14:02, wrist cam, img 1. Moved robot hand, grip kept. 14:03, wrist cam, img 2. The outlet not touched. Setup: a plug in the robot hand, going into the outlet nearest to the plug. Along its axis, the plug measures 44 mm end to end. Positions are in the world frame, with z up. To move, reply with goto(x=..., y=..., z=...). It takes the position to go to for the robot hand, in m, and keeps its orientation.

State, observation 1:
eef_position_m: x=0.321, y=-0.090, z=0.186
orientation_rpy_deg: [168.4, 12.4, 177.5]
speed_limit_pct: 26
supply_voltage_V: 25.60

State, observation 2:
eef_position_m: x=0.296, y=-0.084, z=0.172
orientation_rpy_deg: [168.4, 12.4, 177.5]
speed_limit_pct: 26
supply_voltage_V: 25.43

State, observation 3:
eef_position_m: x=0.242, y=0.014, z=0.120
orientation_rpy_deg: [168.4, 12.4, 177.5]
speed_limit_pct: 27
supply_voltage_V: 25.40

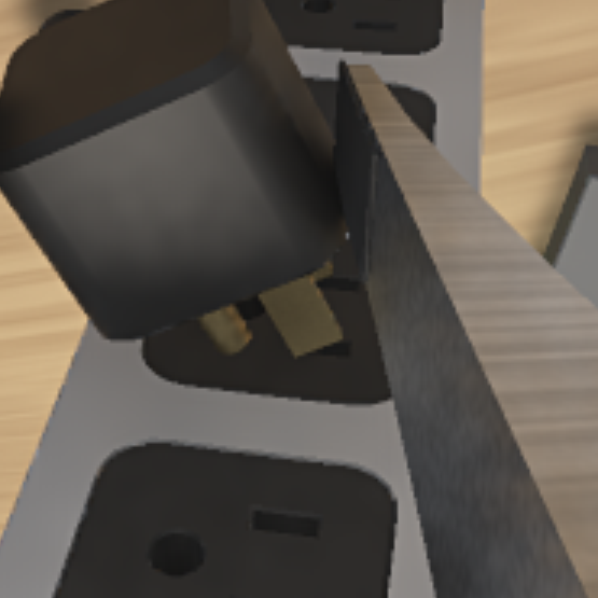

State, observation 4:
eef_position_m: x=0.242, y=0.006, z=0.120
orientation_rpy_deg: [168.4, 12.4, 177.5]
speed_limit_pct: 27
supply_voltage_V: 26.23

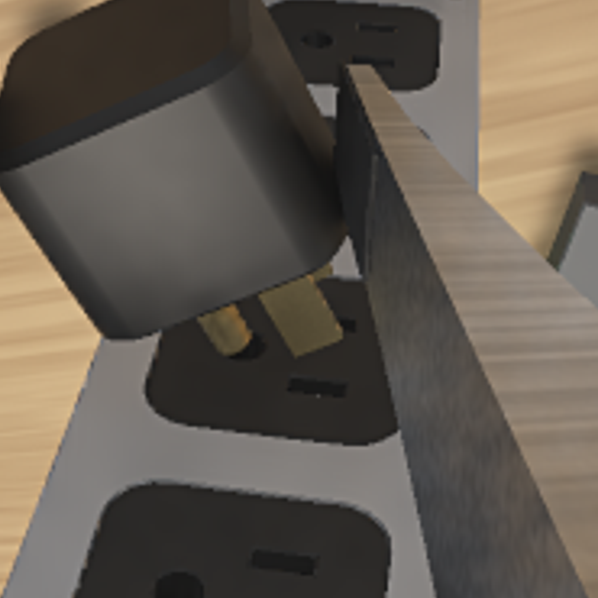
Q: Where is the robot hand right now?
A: x=0.242, y=0.006, z=0.120

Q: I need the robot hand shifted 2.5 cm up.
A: goto(x=0.242, y=0.006, z=0.145)

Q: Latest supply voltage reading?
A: 26.23 V

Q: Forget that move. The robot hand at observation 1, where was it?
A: x=0.321, y=-0.090, z=0.186
